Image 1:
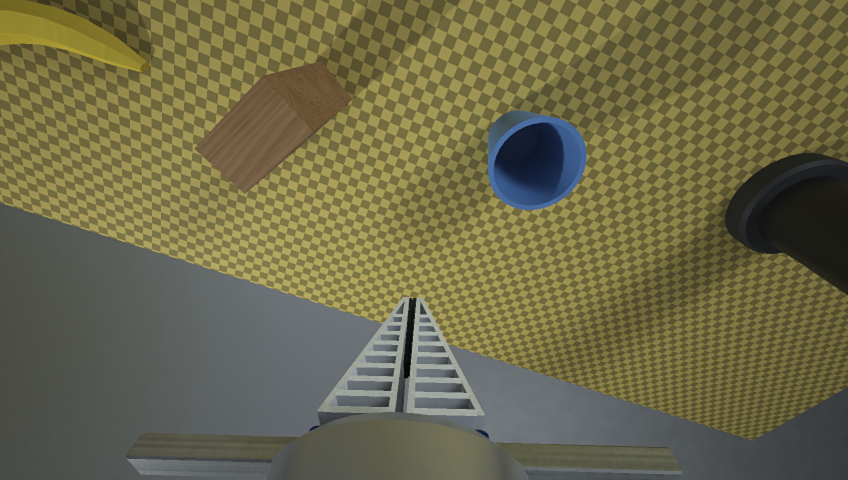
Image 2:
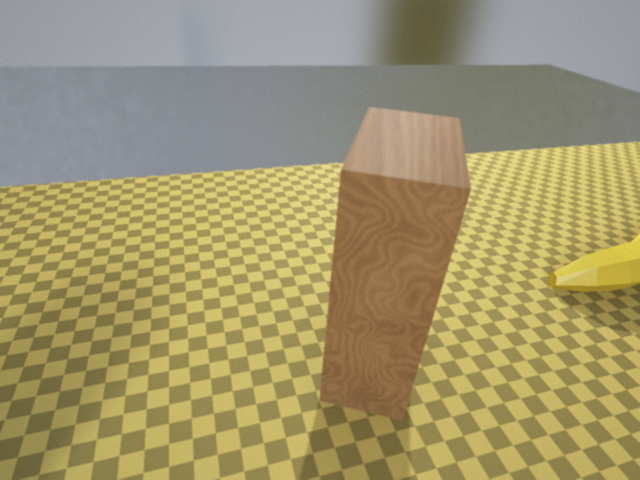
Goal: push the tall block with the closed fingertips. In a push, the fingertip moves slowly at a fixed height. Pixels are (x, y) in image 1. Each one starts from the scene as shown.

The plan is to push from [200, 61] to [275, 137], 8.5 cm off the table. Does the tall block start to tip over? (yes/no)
yes

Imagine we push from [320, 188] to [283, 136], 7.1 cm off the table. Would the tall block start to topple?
Yes.
